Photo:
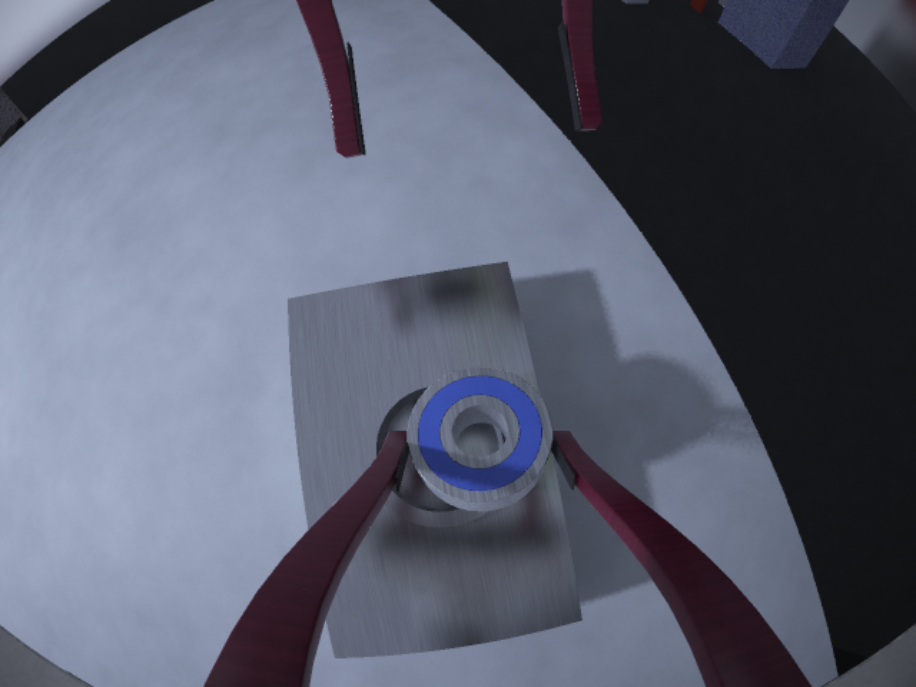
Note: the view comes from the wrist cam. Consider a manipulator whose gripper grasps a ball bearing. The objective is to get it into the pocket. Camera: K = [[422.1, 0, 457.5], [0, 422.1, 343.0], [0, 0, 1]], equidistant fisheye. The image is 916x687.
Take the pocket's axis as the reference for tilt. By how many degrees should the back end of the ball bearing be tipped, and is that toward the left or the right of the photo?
5°, toward the right.

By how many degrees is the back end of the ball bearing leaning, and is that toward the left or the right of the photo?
5°, toward the left.

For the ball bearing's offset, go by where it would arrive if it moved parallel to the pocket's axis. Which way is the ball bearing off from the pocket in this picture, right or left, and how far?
Right, 14 mm

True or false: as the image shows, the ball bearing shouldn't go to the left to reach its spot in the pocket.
False

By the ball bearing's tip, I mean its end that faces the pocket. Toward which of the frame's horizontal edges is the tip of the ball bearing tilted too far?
Toward the bottom edge

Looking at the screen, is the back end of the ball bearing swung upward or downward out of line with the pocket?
upward
